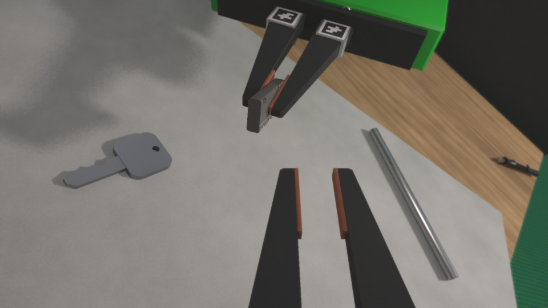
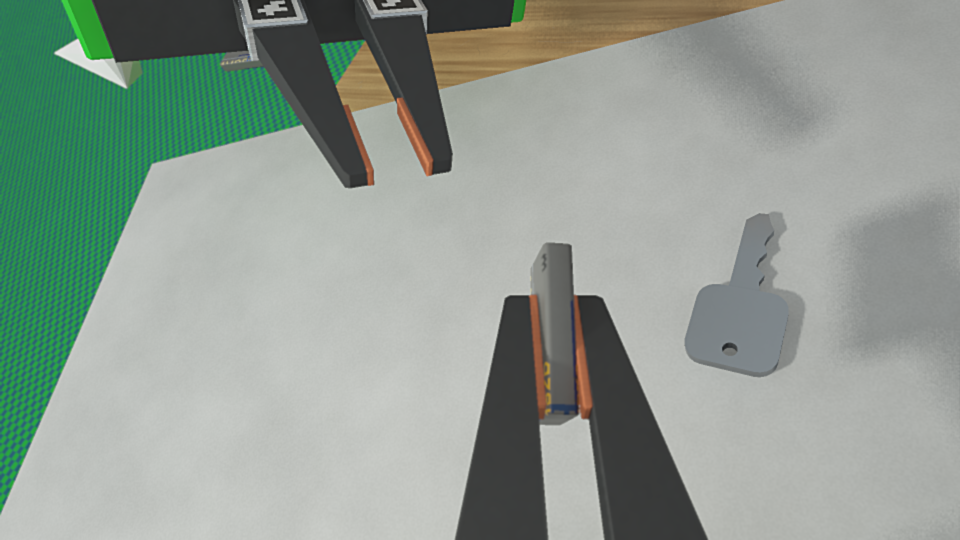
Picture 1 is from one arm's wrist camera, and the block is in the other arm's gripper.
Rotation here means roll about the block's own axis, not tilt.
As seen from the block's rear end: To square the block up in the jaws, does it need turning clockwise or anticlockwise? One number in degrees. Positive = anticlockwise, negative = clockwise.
6.5
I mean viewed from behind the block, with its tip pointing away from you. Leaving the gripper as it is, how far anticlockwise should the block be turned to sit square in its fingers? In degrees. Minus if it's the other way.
6.5
